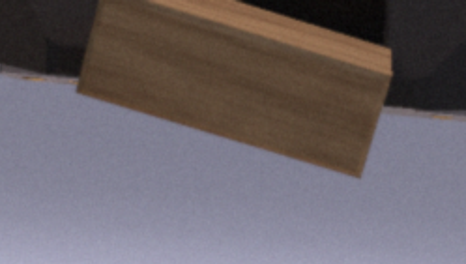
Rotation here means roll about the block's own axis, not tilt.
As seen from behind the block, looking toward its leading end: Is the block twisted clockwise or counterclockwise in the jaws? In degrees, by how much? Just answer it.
counterclockwise, 12 degrees
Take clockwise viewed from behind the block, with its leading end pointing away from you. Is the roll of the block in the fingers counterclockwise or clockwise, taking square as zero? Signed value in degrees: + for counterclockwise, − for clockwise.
12
